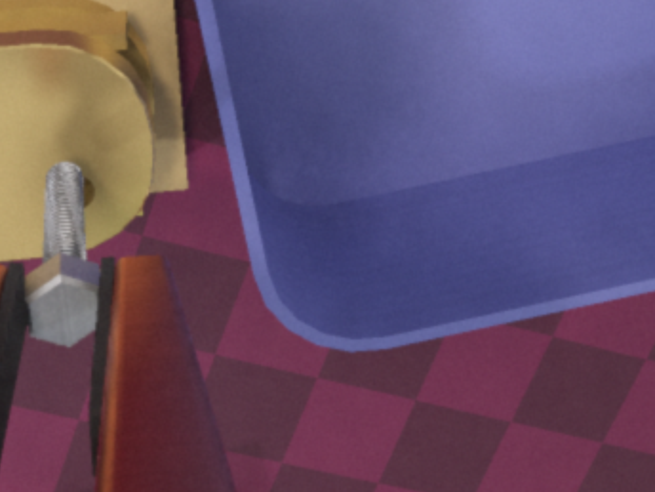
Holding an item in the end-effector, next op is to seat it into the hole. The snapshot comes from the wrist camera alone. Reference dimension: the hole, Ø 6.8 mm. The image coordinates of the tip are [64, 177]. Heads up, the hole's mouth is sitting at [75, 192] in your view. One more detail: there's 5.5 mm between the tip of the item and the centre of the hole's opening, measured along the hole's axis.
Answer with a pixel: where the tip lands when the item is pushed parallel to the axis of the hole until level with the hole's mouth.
[67, 159]
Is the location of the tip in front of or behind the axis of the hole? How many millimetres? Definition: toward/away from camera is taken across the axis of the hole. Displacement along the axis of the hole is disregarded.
in front, 5.9 mm
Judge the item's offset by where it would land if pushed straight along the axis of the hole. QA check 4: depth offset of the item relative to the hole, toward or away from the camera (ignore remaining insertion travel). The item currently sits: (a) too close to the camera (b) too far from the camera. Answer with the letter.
a
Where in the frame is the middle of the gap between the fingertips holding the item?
[64, 286]
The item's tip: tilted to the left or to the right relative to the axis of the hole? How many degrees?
left, 6 deg
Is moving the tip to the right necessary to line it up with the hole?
yes
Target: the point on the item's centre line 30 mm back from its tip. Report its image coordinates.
[64, 302]
